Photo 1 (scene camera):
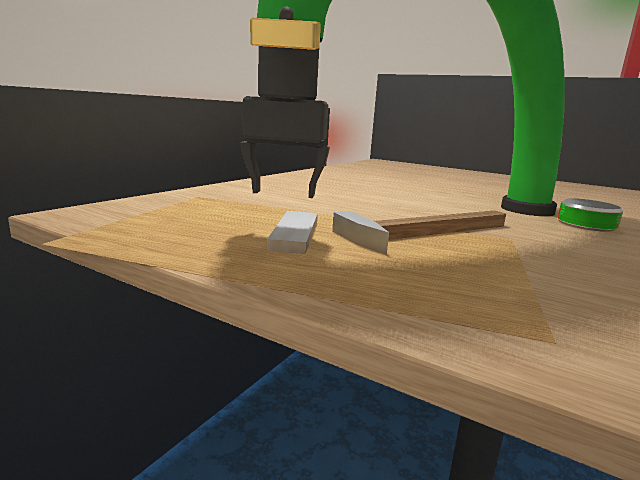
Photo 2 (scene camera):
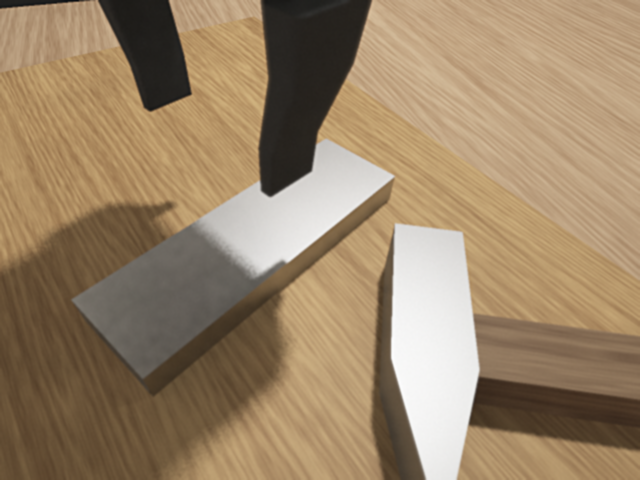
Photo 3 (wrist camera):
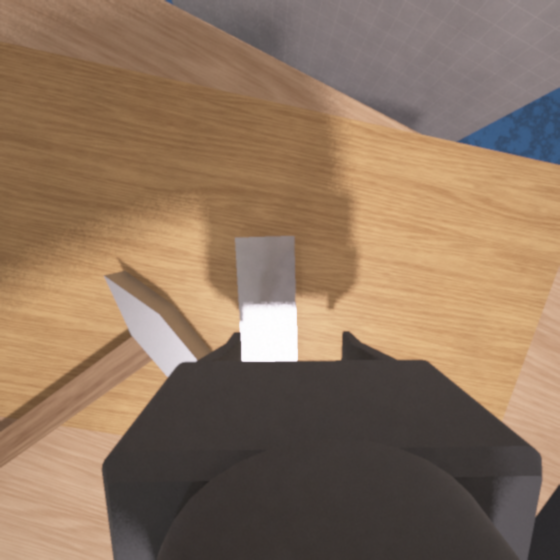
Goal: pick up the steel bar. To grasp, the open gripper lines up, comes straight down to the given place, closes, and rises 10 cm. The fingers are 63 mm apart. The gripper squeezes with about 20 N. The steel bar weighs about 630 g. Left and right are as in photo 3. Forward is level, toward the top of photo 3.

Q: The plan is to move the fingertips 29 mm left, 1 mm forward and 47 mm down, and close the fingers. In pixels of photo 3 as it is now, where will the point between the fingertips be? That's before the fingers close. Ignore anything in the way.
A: (252, 322)

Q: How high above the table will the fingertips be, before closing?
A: 4 mm

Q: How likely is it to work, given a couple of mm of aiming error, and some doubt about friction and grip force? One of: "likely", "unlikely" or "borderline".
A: unlikely
